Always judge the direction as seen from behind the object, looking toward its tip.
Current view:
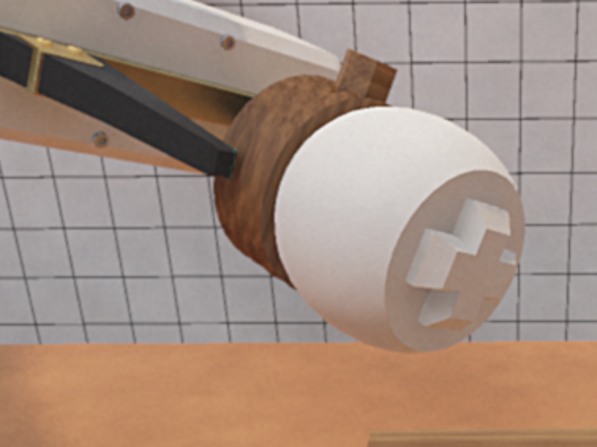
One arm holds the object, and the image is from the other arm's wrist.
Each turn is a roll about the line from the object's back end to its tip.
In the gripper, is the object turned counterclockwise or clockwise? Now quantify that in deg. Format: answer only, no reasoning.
counterclockwise, 5°
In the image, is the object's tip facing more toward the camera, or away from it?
toward
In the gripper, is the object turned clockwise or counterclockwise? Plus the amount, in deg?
counterclockwise, 5°
